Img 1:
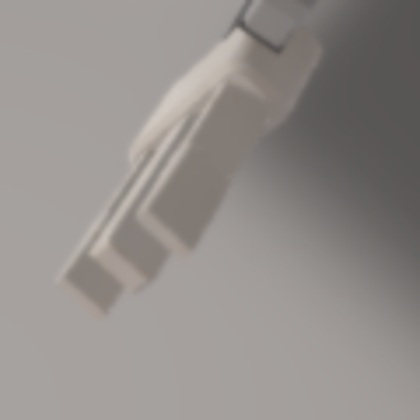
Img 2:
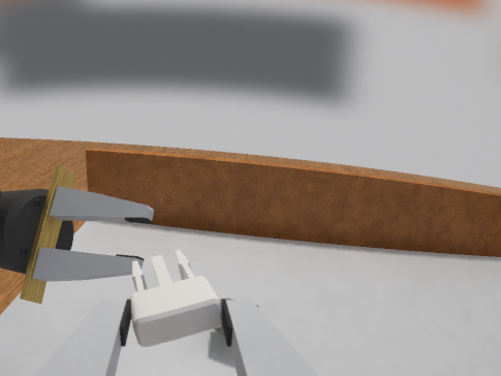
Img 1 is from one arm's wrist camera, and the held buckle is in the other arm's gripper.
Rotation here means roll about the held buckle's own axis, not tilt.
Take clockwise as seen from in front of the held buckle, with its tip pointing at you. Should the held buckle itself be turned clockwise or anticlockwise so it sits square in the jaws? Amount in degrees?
Anticlockwise, 11.7 degrees
